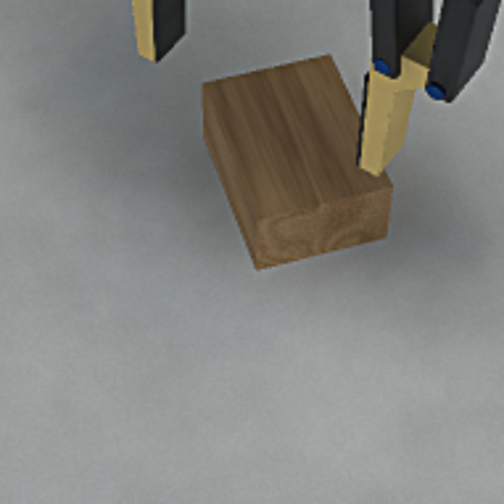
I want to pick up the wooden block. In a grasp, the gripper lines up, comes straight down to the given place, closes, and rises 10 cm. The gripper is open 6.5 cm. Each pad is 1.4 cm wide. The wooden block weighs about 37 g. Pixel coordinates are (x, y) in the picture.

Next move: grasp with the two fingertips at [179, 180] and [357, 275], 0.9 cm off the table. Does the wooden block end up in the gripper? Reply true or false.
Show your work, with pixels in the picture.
Way in: clear.
The fingers overlap it by 1.7 cm from their tips.
They meet a corner or a slope.
That's too steep for friction to hold.
Answer: false
